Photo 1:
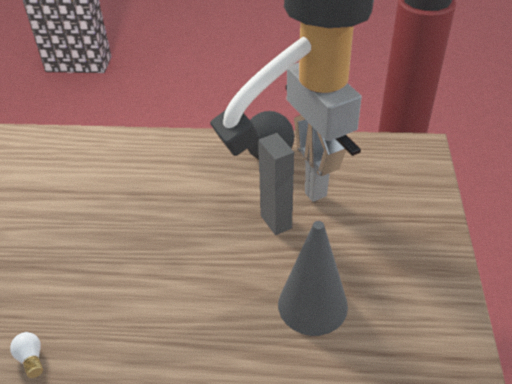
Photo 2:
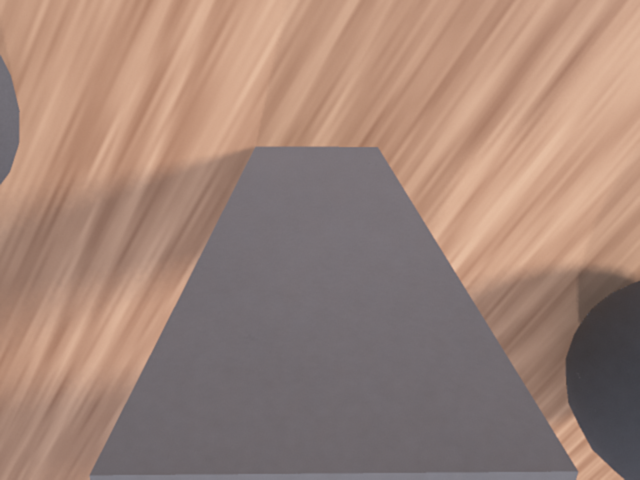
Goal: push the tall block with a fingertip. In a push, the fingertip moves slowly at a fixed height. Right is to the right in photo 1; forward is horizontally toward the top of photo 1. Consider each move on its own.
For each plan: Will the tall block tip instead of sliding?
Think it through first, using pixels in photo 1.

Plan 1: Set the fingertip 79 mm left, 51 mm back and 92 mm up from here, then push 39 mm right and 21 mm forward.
Center of mass: (276, 186)
Path: (241, 166) to (281, 150)
The push is 100 mm up, and the edge of the base is 11 mm past the center of mass.
Tipping takes table friction over about 0.1, and most tables have more.
Answer: Yes.

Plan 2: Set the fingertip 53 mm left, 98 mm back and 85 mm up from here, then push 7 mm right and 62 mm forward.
Center of mass: (276, 186)
Path: (269, 206) to (275, 160)
The push is 93 mm up, and the edge of the base is 19 mm past the center of mass.
Tipping takes table friction over about 0.2, and most tables have more.
Answer: Yes.
